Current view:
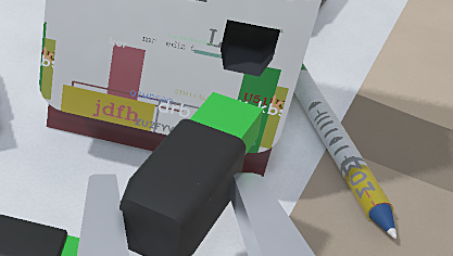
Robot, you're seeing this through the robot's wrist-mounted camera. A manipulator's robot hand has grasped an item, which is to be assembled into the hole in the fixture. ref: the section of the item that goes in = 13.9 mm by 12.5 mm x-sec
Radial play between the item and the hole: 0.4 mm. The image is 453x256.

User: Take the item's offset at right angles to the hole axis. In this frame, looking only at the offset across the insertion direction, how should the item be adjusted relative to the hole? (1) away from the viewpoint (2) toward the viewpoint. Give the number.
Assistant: 2

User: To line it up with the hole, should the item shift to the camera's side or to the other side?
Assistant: the camera's side

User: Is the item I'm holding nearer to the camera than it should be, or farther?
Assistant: It's farther than it should be.

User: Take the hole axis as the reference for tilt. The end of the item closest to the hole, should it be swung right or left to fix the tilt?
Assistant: It should be swung left.

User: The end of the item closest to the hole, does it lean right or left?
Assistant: It leans right.

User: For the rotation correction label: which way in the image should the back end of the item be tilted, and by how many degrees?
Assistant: Right, 17.6°

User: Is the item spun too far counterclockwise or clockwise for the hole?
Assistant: Counterclockwise
